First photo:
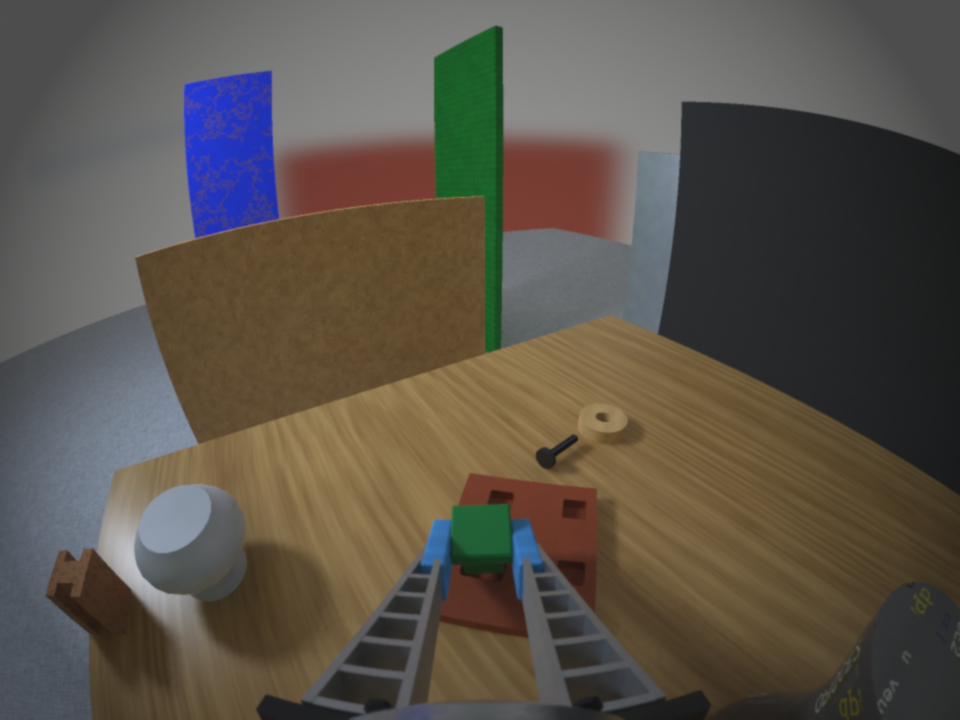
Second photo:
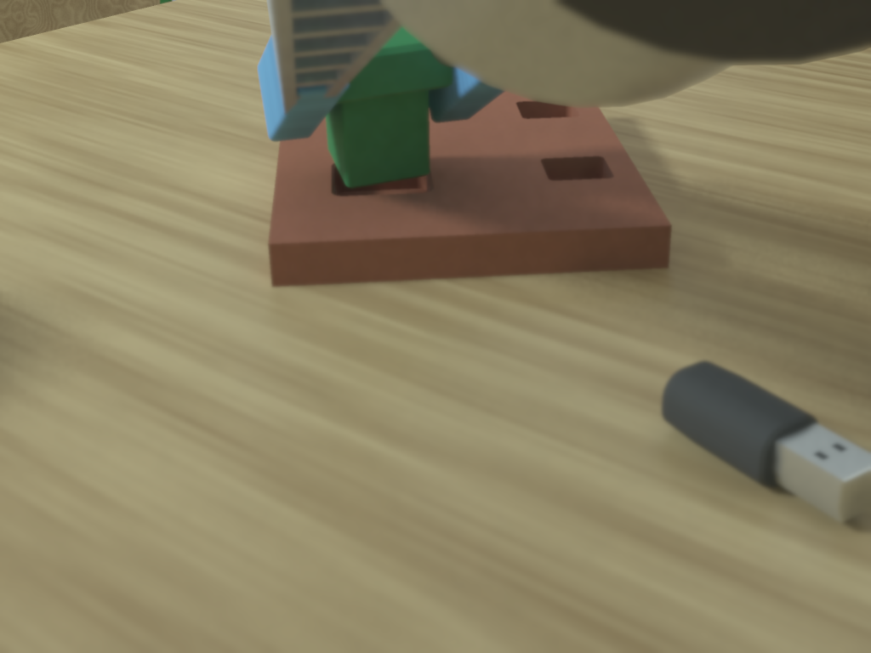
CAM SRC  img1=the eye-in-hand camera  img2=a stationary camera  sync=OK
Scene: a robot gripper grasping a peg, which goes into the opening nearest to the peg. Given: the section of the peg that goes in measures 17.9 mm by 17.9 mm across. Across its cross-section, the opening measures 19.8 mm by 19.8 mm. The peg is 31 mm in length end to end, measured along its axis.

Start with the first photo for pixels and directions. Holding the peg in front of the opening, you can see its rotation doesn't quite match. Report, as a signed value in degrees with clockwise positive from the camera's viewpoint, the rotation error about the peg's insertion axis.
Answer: -13 degrees
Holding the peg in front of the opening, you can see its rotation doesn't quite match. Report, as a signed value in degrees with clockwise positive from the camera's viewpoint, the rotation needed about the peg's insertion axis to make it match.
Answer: +13 degrees
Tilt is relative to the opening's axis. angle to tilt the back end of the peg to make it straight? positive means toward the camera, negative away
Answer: -10°
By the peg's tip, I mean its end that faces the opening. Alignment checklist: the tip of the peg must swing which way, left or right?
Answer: left
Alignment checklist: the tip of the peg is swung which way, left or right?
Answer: right
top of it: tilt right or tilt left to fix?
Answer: right
